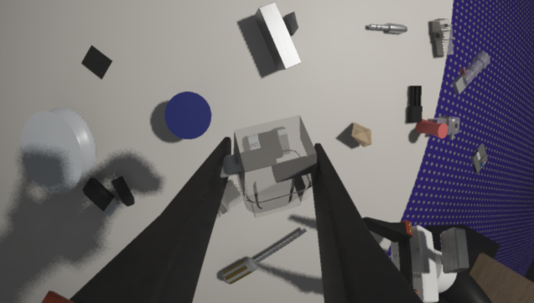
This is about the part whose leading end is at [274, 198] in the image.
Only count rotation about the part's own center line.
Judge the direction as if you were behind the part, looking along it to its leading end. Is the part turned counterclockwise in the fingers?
yes

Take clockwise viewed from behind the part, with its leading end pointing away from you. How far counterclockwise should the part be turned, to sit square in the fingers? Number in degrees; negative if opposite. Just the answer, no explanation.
-20

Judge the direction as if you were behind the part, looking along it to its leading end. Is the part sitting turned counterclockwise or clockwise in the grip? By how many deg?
20° counterclockwise

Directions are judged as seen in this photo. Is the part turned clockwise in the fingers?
no
